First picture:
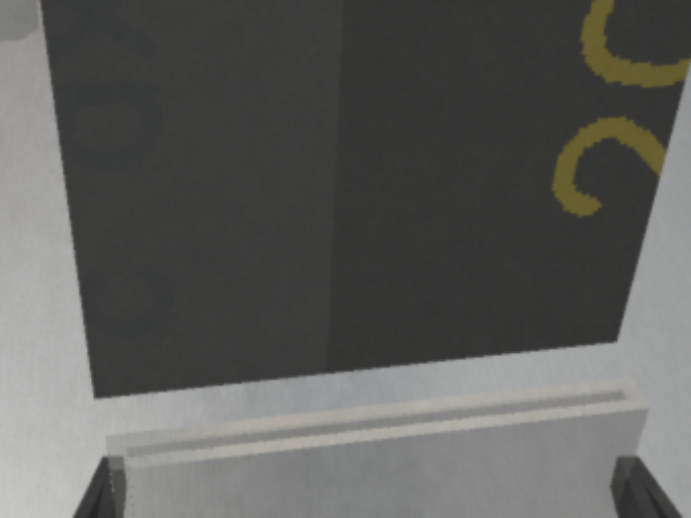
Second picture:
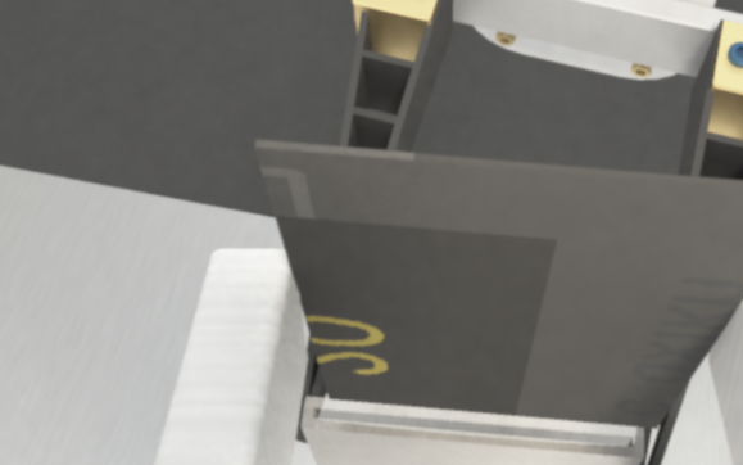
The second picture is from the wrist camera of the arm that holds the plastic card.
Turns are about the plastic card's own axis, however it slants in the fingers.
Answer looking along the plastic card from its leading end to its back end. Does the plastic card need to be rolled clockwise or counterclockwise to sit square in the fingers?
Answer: clockwise
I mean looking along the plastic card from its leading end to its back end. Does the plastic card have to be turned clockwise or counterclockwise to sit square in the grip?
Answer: clockwise
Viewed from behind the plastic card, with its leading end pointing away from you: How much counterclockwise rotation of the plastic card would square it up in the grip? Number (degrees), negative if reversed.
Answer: 5
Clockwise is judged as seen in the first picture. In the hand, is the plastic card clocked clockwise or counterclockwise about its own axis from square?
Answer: clockwise
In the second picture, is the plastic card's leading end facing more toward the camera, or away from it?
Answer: away
